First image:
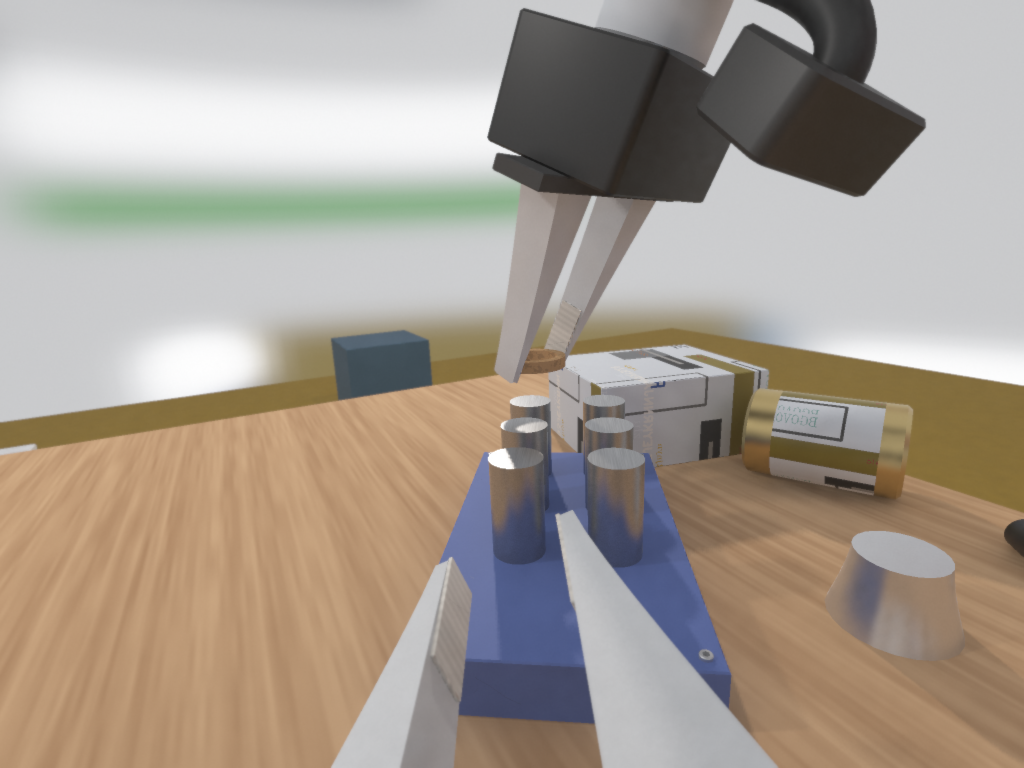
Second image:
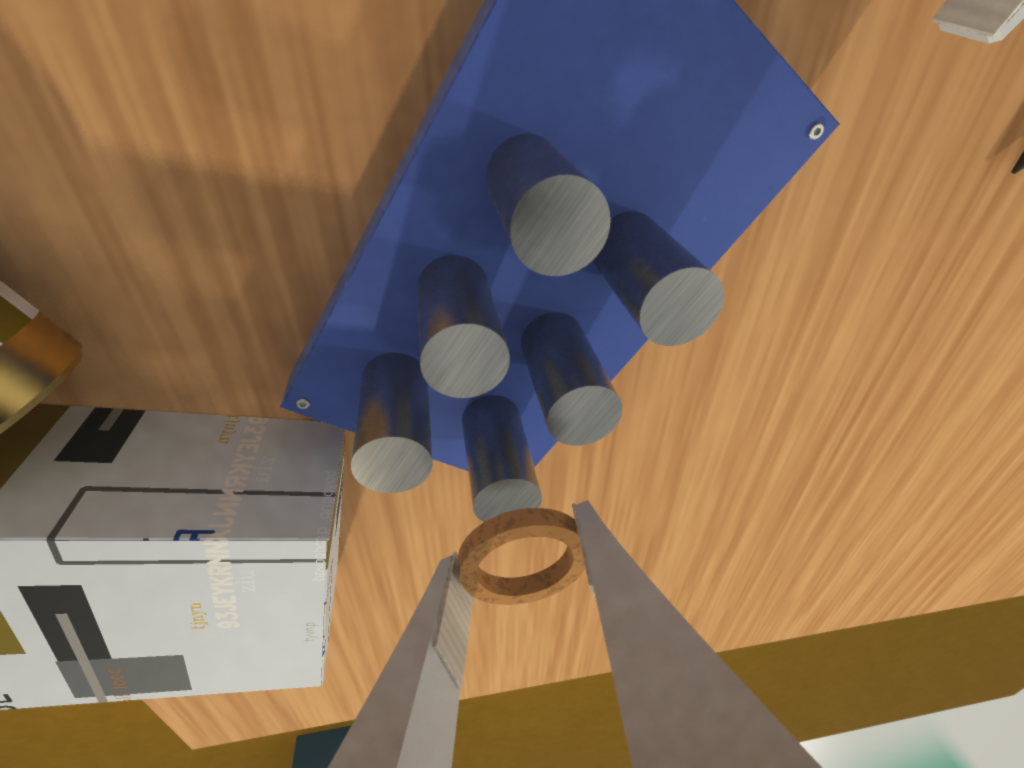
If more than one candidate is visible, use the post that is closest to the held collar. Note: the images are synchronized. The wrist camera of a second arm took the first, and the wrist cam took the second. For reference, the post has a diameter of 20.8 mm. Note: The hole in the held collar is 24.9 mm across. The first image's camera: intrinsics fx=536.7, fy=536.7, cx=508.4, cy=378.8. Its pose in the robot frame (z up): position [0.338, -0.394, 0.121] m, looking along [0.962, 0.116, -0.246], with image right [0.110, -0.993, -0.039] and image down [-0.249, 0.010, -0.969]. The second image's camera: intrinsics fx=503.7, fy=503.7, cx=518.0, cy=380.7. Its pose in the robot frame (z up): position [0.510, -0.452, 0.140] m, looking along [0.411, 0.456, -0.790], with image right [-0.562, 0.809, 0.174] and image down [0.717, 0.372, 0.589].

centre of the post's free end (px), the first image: [530, 400]
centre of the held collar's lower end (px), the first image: [531, 366]
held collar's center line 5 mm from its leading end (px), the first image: [531, 356]
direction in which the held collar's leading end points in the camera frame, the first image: [0.04, 0.97, 0.25]
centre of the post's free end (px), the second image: [507, 503]
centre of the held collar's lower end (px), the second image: [521, 549]
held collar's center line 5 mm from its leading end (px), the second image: [525, 566]
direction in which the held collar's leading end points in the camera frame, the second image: [-0.17, -0.59, 0.79]
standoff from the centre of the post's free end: 19.0 mm
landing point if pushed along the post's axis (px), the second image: [510, 494]
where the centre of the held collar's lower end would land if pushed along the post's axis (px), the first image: [532, 402]

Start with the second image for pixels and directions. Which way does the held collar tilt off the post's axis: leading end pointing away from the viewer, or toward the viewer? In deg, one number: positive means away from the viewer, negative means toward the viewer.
0

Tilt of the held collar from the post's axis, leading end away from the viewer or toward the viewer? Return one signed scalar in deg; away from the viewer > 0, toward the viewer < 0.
0

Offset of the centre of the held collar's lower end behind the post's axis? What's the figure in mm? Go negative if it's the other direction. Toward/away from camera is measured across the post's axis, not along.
-3.8

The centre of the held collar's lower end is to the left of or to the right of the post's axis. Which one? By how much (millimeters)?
1.2 mm right

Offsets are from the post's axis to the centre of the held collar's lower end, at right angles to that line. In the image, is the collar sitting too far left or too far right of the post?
Right
